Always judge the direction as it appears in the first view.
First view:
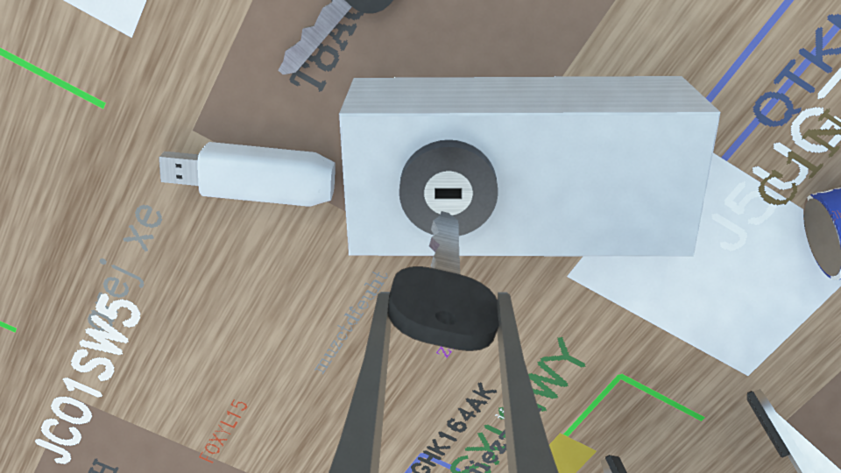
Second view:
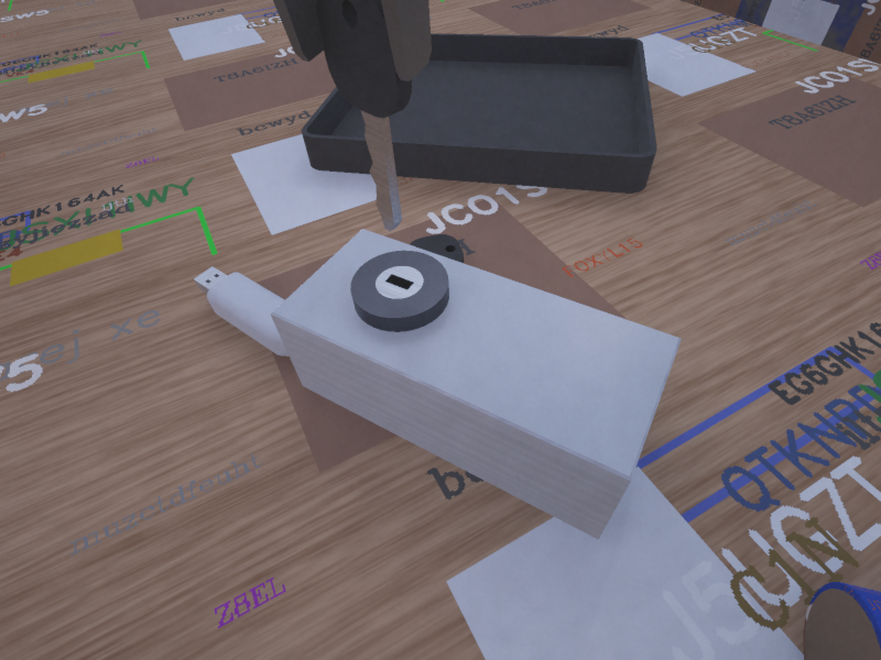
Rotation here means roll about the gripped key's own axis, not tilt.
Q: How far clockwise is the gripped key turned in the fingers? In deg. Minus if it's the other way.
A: 15

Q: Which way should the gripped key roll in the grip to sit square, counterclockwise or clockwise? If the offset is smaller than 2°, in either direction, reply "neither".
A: counterclockwise
